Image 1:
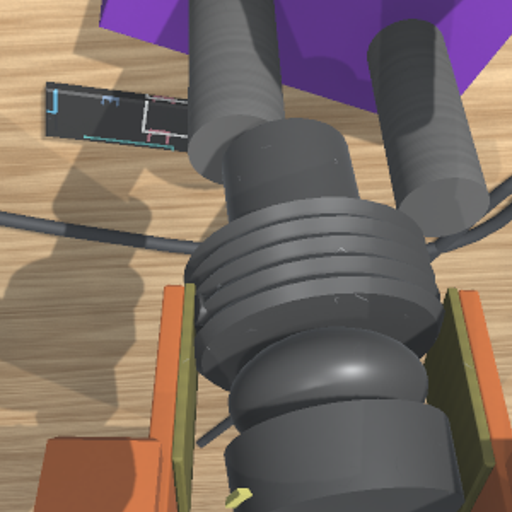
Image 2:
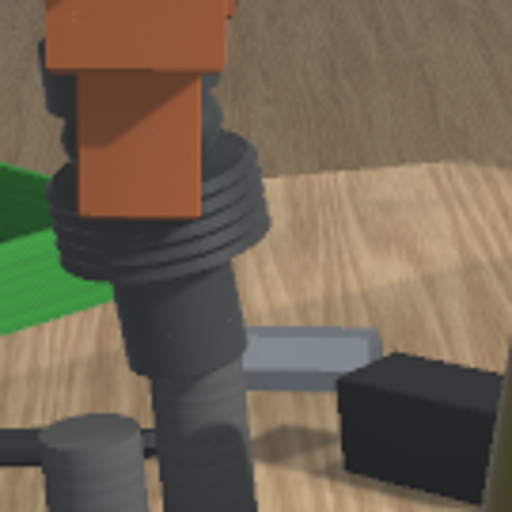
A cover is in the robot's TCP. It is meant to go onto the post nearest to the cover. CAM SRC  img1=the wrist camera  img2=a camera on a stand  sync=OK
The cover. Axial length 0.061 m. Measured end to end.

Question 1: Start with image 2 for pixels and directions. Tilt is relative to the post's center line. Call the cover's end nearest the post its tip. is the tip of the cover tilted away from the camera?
yes
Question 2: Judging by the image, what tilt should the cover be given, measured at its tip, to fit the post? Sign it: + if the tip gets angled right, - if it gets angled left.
-5°
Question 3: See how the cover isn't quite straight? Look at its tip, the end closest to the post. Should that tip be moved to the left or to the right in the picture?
Left
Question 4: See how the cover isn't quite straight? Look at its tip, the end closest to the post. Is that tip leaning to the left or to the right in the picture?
Right
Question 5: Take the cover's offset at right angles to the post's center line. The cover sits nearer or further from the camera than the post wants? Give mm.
Nearer, 8 mm.
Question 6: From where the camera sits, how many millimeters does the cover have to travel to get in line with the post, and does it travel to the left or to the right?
1 mm, to the right
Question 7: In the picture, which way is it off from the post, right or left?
left
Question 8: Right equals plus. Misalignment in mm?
-1 mm
